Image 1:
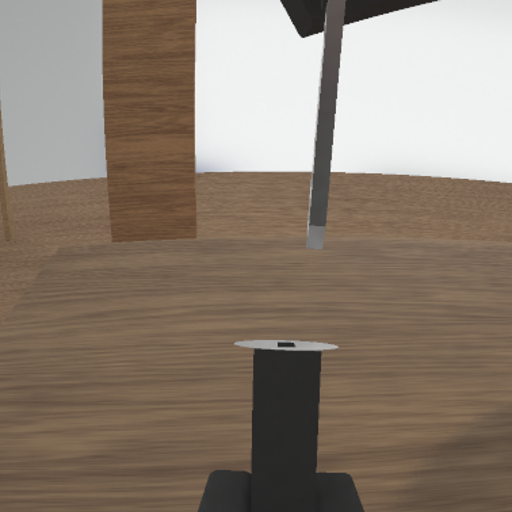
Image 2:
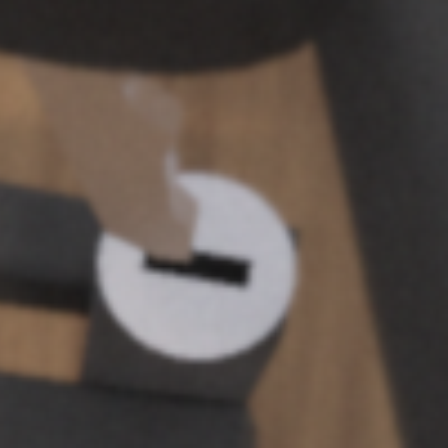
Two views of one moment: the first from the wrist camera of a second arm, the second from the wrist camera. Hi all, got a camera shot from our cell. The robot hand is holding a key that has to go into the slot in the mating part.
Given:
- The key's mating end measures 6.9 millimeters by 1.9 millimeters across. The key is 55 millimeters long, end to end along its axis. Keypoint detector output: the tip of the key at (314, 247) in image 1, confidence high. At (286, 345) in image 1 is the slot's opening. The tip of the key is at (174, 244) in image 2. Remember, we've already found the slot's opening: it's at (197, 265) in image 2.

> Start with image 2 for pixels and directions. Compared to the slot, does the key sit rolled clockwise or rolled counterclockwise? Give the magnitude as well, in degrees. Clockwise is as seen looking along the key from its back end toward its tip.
1.2 deg clockwise
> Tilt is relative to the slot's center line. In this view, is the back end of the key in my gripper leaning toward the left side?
Yes
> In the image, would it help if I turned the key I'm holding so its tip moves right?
No
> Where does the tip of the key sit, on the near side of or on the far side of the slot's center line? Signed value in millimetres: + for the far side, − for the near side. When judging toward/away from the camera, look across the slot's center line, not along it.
-3
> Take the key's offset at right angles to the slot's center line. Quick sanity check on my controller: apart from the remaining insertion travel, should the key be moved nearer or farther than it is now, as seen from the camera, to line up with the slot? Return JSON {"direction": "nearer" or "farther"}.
{"direction": "farther"}
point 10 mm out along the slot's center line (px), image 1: (289, 264)
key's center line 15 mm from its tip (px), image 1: (324, 123)
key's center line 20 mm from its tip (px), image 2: (122, 119)
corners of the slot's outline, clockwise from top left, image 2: (146, 240), (253, 259), (248, 290), (140, 270)
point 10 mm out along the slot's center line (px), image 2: (212, 218)
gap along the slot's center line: 12 mm
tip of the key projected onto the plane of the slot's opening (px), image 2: (159, 298)
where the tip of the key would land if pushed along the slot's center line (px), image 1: (309, 347)
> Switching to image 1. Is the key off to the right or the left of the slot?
It's off to the right.
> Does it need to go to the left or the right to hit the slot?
left
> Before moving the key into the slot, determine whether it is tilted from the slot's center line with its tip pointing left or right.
left
